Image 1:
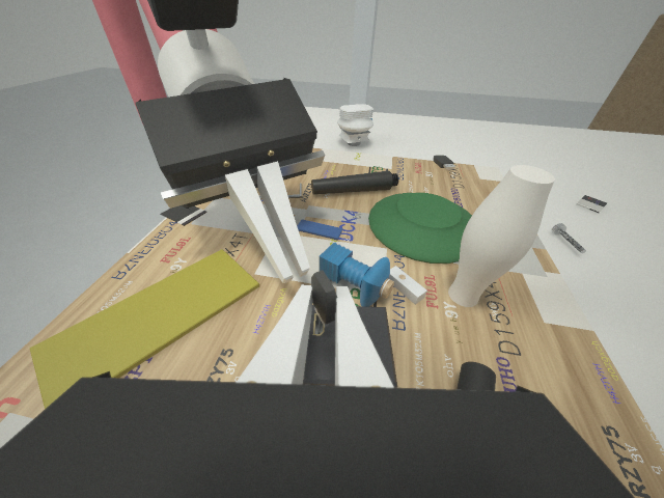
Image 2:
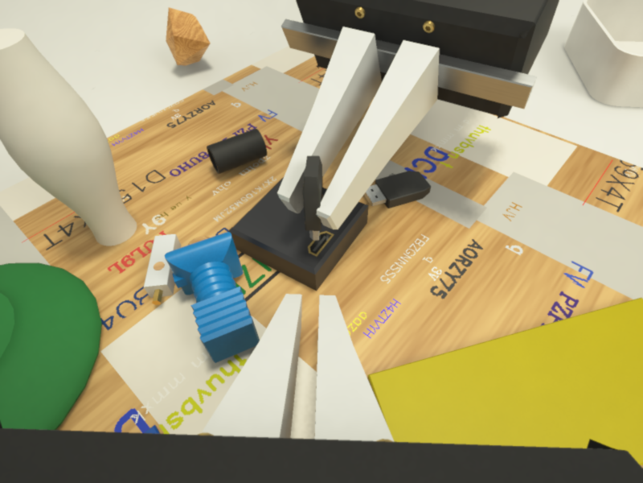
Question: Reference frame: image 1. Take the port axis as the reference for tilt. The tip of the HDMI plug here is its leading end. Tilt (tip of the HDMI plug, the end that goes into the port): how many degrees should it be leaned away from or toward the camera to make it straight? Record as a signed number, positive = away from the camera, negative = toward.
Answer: -3.3°
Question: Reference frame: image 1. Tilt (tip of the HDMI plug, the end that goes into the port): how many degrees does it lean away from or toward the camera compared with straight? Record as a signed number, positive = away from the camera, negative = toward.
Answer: 3.3°
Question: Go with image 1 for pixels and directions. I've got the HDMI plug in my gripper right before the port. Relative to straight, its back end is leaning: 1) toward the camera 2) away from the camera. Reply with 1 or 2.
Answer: 1
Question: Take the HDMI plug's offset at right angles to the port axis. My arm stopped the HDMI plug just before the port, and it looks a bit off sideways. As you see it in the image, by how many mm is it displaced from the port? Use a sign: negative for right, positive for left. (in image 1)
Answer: -2.3 mm
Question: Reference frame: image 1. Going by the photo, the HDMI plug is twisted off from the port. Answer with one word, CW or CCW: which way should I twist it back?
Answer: CW
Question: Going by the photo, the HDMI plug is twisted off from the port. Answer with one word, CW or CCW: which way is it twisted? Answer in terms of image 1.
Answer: CCW
